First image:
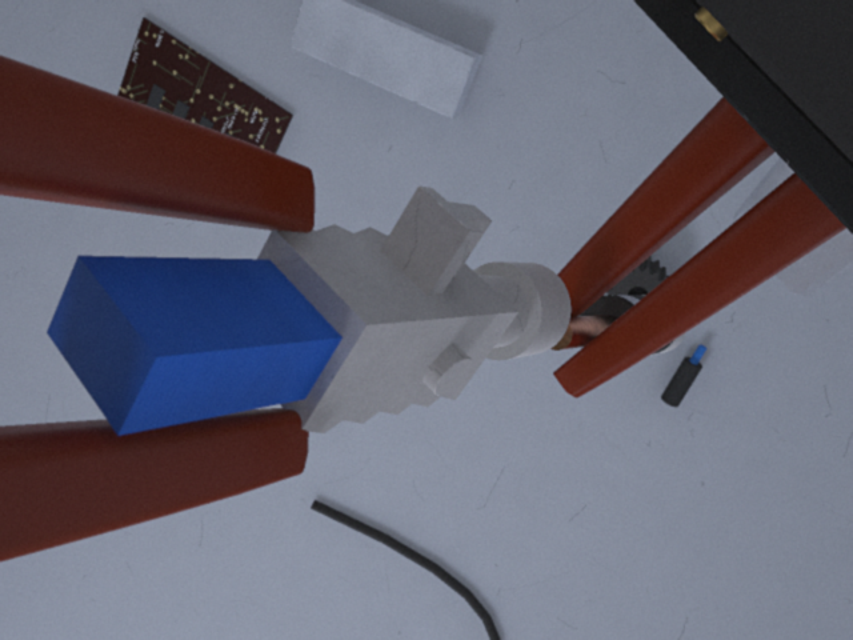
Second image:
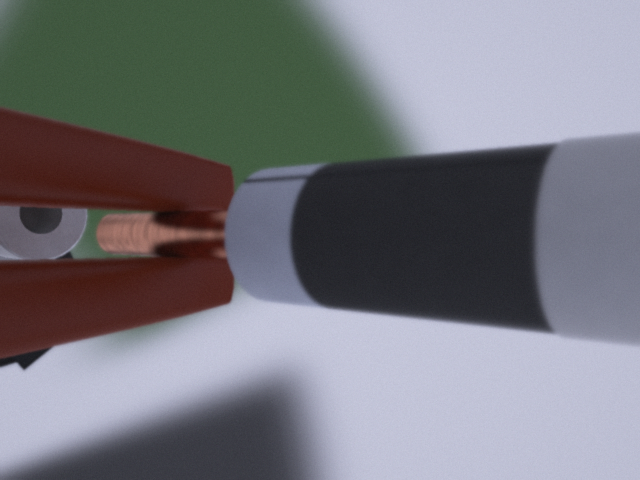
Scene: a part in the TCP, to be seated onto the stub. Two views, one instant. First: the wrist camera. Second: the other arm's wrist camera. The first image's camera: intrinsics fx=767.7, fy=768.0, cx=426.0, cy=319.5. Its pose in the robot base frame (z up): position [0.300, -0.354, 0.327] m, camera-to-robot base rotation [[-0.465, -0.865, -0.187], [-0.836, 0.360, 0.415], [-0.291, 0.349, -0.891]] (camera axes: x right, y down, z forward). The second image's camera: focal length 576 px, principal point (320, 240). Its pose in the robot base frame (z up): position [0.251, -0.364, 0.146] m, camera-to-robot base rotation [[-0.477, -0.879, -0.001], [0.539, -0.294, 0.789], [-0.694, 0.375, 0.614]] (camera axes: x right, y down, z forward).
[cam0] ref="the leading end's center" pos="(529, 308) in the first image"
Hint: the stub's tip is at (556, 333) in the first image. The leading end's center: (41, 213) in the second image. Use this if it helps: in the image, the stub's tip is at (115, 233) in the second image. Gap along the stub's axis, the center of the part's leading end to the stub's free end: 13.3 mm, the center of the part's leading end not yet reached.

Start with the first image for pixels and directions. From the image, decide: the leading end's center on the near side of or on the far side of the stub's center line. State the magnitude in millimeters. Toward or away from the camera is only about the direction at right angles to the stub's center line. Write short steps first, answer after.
The first image: leading end at (529, 308), stub at (556, 333)
The second image: leading end at (41, 213), stub at (115, 233)
Let g be the gap along the axis, d the offset away from the first image's camera, and s the offset downward in the first image
s ≈ -4.2 mm
In the first image it looks 3.6 mm out along the axis: 0.36 g + 0.93 d + 0.04 s = 3.6
In the second image it looks 9.9 mm out along the axis: 0.52 g - 0.7 d - 0.49 s = 9.9
Solving: g = 13.5 mm, d = -1.2 mm
So: Near side, 1.2 mm
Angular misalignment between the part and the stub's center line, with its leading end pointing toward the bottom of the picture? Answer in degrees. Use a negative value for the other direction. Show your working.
Leading end at (529, 308)
50 mm back along its center line: (285, 328)
If it were straight, that would be at (311, 312)
The difference has a component of 14.4 px toward the bottom of the picture
At about 10.83 px/mm, that's 14.4 / 10.83 = 1.3 mm
Its back end leans asin(1.3 / 50) = 1° that way, so its leading end points toward the top of the picture
So: -1
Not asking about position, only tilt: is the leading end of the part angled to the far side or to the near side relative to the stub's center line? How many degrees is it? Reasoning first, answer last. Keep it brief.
Leading end at (529, 308)
50 mm back along its center line: (285, 328)
If it were straight, that would be at (311, 312)
The difference has a component of 27.3 px to the far side
At about 8.38 px/mm, that's 27.3 / 8.38 = 3.3 mm
Its back end leans asin(3.3 / 50) = 4° that way, so its leading end points to the near side
So: Near side, 4°
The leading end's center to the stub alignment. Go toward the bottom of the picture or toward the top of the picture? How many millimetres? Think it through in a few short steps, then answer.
Leading end at (529, 308), stub at (556, 333)
Gap along the axis ≈ 13.3 mm
Pushed straight on, it lands at (561, 308)
Its miss has a component of 25.6 px toward the top of the picture
Scale that way ≈ 6.16 px/mm
Offset = 25.6 / 6.16 = 4.2 mm
So: Down, 4.2 mm
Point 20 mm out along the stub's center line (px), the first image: (504, 339)
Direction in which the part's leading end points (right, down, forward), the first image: [0.57, -0.05, 0.82]
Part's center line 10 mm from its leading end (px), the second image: (14, 213)
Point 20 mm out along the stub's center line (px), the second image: (42, 232)
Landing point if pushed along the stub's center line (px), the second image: (91, 211)
